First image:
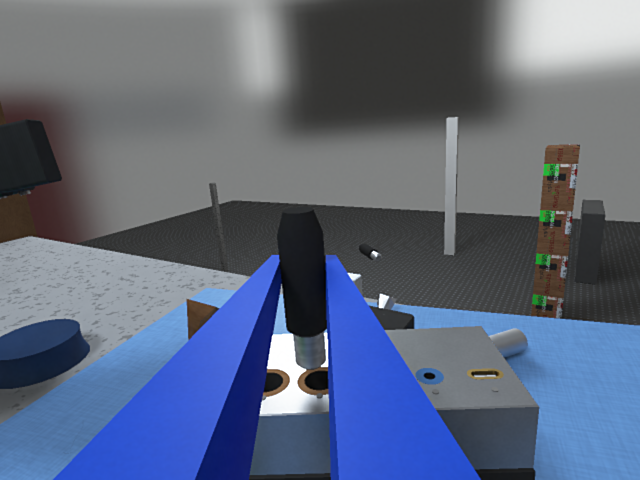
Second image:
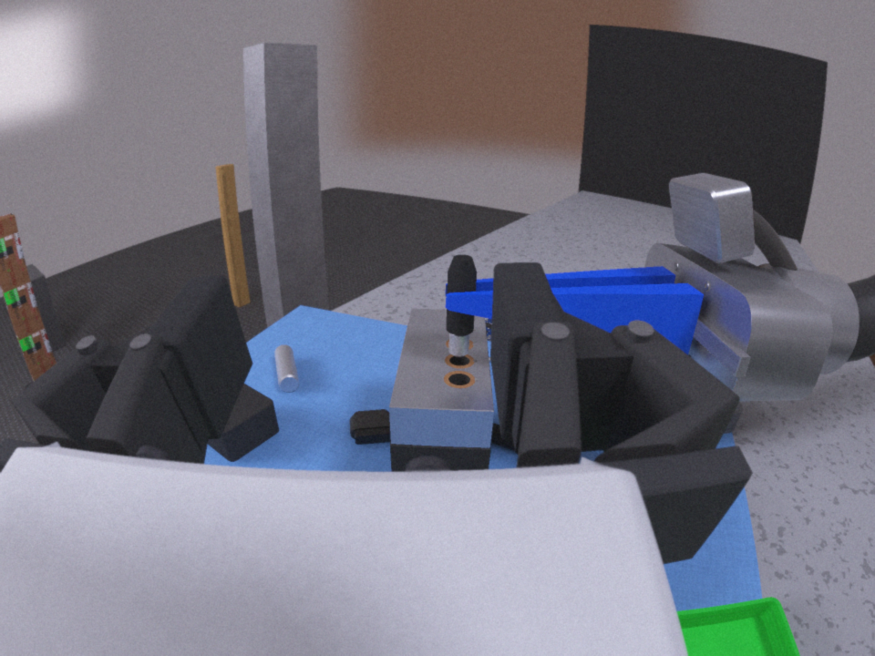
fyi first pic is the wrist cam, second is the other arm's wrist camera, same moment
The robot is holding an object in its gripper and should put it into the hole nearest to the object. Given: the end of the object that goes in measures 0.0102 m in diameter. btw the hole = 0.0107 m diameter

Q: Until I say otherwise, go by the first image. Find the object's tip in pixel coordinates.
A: [311, 363]

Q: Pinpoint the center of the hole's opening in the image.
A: [320, 380]

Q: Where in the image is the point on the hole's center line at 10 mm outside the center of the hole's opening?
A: [318, 353]

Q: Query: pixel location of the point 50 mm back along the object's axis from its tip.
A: [298, 213]

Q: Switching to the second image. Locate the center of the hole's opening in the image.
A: [459, 360]

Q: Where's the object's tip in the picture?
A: [458, 353]

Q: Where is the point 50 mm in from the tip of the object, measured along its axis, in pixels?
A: [462, 259]

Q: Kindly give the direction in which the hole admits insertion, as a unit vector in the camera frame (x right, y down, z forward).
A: [-0.02, 0.89, 0.46]

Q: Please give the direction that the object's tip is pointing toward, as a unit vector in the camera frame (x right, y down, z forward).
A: [-0.02, 0.89, 0.46]

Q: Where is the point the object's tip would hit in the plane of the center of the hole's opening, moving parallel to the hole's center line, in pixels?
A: [458, 363]

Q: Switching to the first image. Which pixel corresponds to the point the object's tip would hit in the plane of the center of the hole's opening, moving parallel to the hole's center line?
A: [312, 379]

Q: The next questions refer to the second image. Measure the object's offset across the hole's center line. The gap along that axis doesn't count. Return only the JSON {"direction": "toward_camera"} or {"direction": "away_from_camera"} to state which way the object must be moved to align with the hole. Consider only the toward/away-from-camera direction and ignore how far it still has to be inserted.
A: {"direction": "away_from_camera"}

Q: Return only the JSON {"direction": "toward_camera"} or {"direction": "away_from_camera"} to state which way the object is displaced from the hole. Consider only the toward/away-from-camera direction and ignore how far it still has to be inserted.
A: {"direction": "toward_camera"}

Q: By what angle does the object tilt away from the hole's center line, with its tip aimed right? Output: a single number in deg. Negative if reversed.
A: 0

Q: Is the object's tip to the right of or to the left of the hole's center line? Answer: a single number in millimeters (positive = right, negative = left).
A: -1

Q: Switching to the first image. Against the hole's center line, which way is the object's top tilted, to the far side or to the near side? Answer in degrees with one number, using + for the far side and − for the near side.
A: 0
